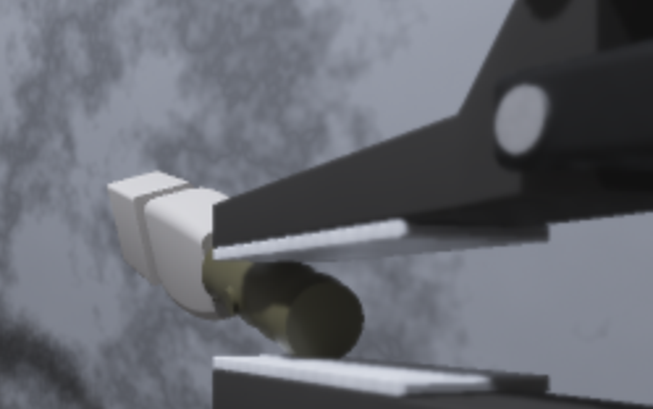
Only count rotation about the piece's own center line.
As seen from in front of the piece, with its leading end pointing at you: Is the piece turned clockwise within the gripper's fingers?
Yes
